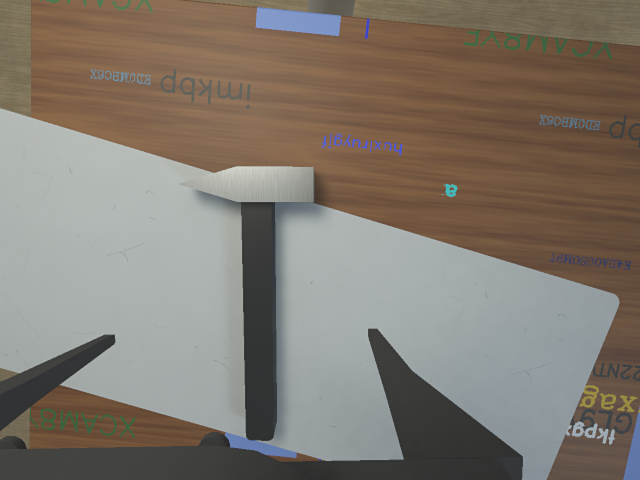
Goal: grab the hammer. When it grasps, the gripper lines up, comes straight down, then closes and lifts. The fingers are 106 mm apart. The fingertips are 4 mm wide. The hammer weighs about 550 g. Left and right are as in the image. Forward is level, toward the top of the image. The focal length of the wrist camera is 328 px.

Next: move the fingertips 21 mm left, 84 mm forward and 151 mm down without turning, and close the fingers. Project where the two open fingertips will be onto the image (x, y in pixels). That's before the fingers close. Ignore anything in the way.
(195, 171) and (320, 167)

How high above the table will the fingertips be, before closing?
5 mm

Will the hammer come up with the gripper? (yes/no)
no
